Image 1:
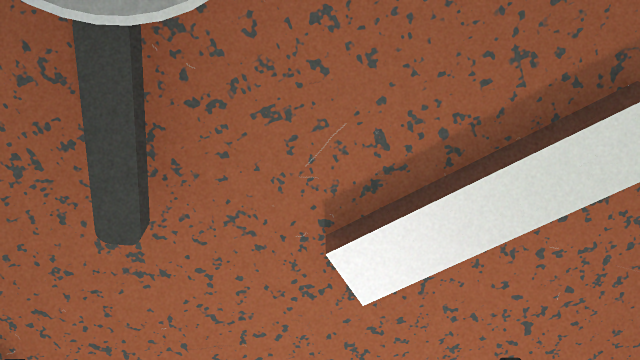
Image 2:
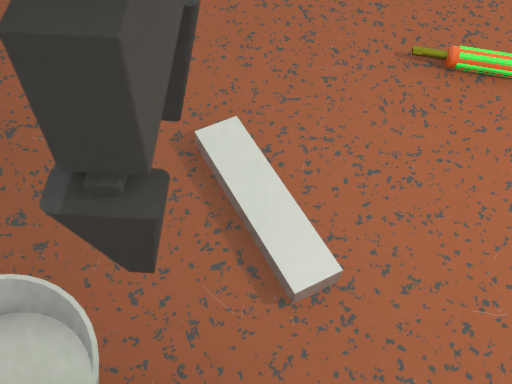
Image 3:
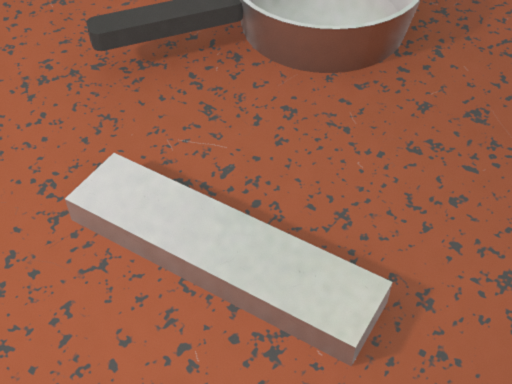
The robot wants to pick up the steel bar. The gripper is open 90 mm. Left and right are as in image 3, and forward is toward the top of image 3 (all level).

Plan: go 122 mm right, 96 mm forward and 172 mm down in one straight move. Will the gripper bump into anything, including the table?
Yes
